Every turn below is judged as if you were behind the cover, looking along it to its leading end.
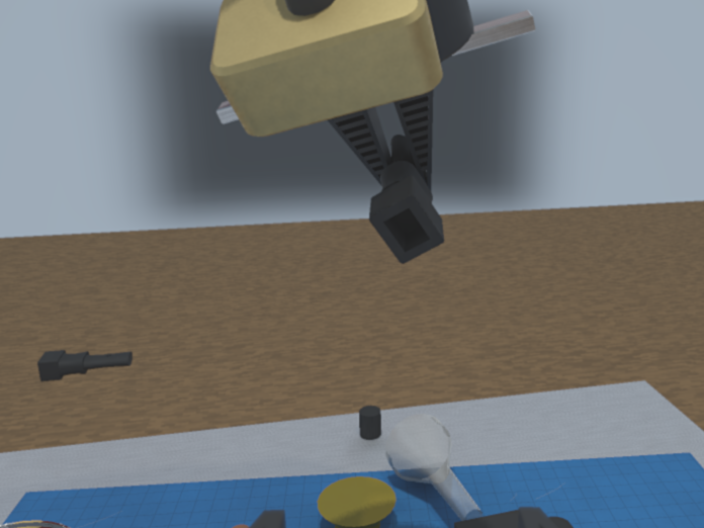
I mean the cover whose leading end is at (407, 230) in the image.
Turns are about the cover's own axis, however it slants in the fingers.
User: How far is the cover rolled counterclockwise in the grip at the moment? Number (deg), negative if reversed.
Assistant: -15
